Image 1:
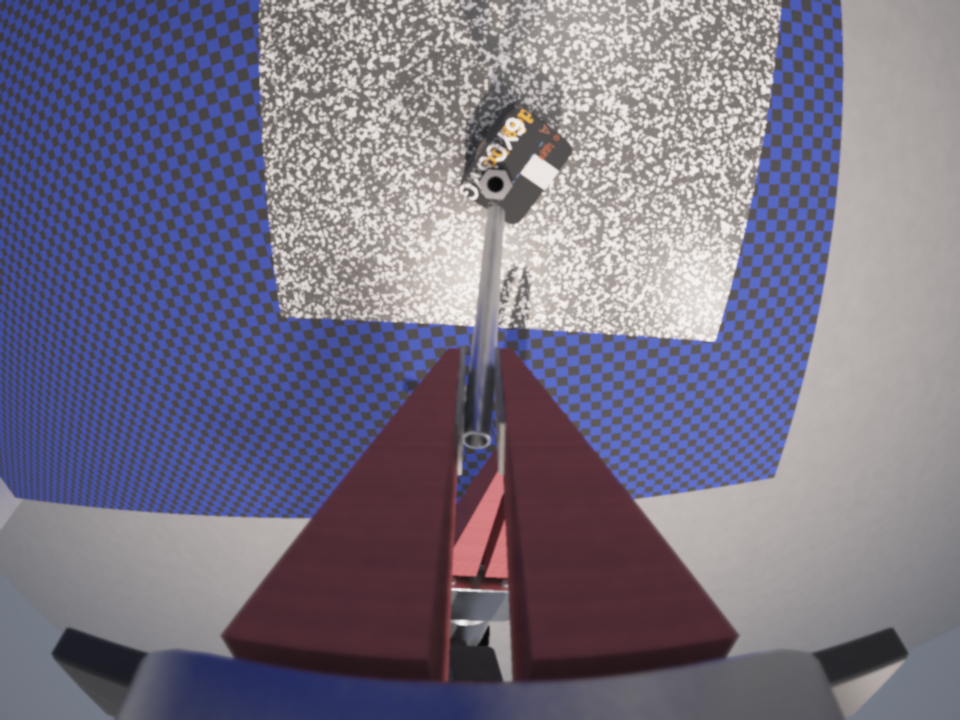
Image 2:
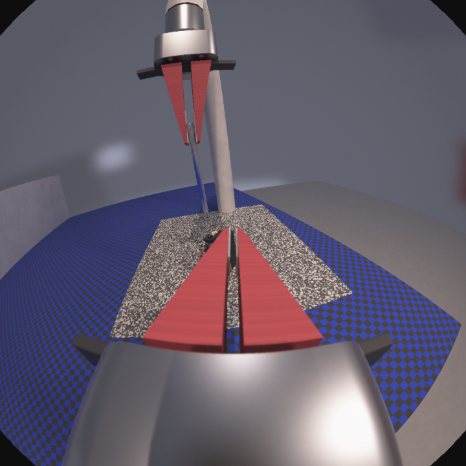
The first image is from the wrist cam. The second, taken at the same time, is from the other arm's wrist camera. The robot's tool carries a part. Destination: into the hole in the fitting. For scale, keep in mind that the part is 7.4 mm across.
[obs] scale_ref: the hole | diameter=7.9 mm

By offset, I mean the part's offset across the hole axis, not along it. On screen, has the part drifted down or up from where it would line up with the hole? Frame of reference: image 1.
Down
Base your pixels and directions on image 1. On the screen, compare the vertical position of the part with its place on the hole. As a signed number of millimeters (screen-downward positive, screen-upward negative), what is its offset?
+3.9 mm
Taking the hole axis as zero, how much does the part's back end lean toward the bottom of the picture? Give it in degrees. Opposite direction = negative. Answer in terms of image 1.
+14
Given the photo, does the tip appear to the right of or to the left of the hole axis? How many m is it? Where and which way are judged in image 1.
0.0000 m
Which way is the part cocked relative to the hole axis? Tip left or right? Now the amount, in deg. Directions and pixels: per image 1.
Right, 3°
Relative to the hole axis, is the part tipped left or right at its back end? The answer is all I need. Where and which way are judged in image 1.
Left
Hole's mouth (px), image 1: [495, 184]
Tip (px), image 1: [495, 213]
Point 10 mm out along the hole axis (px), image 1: [495, 188]
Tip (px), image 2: [205, 211]
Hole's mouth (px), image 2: [209, 237]
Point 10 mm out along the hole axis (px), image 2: [208, 230]
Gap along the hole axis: 0.0397 m
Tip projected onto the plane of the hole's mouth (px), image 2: [210, 238]
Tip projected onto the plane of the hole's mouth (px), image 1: [495, 192]
